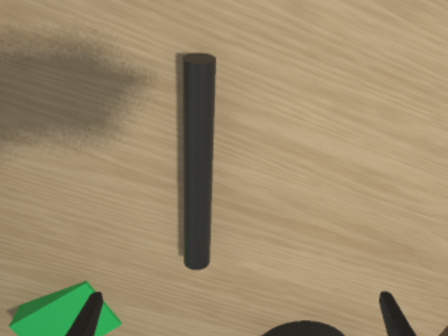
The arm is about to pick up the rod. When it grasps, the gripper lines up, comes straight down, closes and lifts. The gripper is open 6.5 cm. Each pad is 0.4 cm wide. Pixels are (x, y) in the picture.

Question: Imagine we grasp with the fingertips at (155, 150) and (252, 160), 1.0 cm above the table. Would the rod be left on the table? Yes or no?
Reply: No
